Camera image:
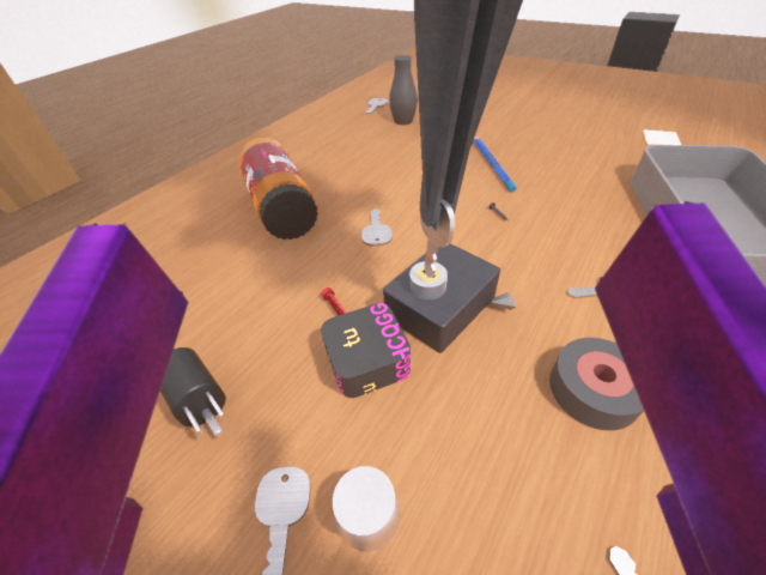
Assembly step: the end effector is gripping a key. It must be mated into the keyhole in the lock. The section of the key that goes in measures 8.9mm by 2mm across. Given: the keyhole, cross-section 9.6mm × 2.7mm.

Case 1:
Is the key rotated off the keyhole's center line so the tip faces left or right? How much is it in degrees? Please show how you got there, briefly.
Tip at (429, 276)
30 mm back along its center line: (434, 234)
If it were straight, that would be at (430, 237)
The difference has a component of 3.8 px right
At about 1.8 px/mm, that's 3.8 / 1.8 = 2.1 mm
Its rear end leans asin(2.1 / 30) = 4° that way, so its tip points left
Final answer: 4 degrees left
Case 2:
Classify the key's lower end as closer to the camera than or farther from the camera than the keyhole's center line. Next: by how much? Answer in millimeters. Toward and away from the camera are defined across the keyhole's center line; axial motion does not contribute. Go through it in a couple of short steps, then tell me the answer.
Tip at (429, 276), keyhole at (428, 273)
Gap along the axis ≈ 6.8 mm
Pushed straight in, it lands at (428, 284)
Its miss has a component of 10.4 px closer to the camera
Scale that way ≈ 1.11 px/mm
Offset = 10.4 / 1.11 = 9.4 mm
Final answer: 9.4 mm closer
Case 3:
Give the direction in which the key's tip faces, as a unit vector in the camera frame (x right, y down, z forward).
[-0.03, 0.76, 0.65]
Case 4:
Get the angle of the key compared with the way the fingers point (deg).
4
